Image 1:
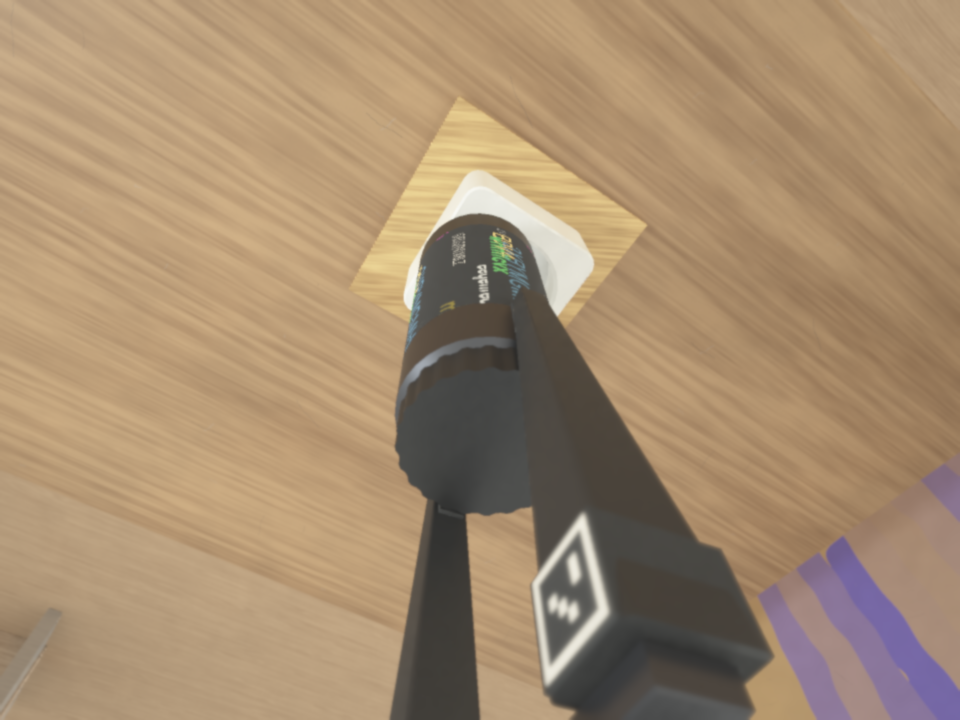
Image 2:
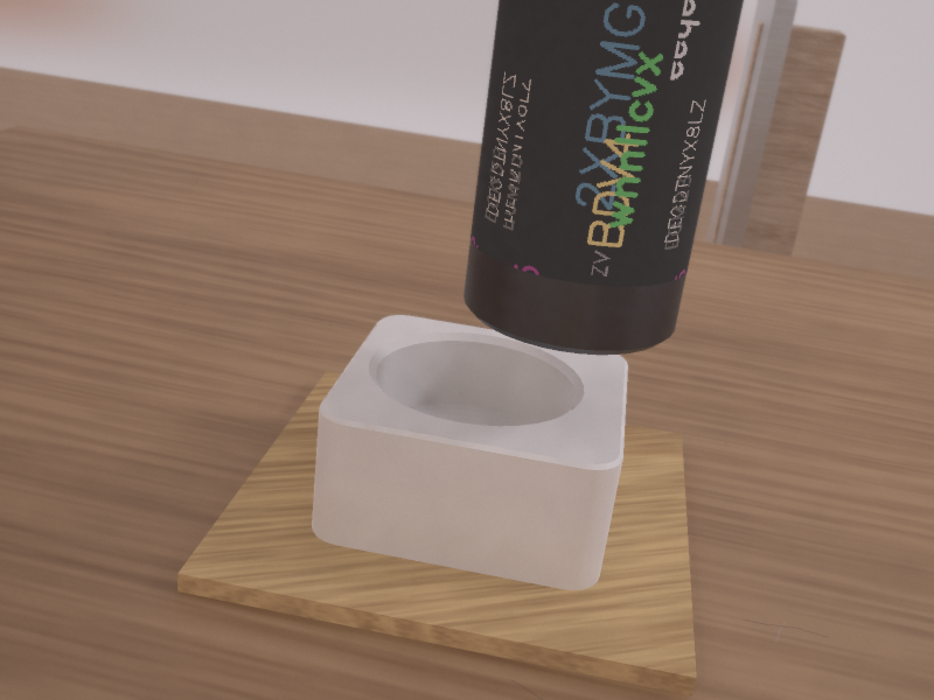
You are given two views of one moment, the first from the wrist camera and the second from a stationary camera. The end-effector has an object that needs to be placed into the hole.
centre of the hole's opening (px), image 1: (500, 289)
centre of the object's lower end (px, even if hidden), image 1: (477, 269)
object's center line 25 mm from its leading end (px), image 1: (478, 290)
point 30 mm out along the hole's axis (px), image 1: (504, 313)
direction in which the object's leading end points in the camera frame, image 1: [-0.02, -0.51, 0.86]
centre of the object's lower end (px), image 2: (568, 314)
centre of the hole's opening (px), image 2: (476, 374)
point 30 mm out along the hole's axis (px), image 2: (489, 274)
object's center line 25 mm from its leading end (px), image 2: (583, 222)
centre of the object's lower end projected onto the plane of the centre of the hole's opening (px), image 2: (553, 406)
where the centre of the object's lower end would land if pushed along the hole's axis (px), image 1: (476, 249)
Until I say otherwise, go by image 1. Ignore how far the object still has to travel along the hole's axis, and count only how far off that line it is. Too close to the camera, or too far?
Too close.
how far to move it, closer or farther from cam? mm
farther, 23.3 mm
